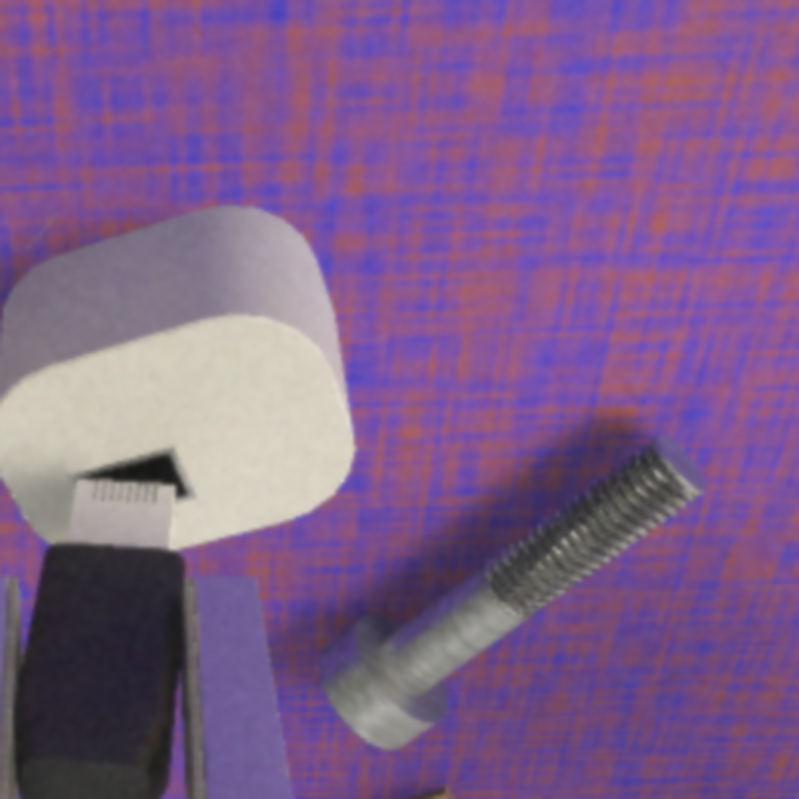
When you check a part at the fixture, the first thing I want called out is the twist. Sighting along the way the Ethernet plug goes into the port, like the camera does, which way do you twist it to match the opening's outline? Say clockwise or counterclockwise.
counterclockwise
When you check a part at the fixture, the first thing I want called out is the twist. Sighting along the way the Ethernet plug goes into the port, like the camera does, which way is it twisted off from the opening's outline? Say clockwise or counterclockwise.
clockwise
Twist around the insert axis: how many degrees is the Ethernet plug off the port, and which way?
21°, clockwise
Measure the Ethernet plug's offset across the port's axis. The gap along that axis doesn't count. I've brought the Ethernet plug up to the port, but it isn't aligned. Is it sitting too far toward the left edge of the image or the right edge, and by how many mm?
The left edge, 0.7 mm
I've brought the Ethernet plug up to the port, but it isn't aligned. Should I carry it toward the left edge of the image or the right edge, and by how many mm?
The right edge, 0.7 mm
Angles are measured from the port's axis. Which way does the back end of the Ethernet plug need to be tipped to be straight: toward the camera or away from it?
The back end needs to be tipped away from the camera.
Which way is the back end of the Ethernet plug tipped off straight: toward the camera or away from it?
The back end is tipped toward the camera.
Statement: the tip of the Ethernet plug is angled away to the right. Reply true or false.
true
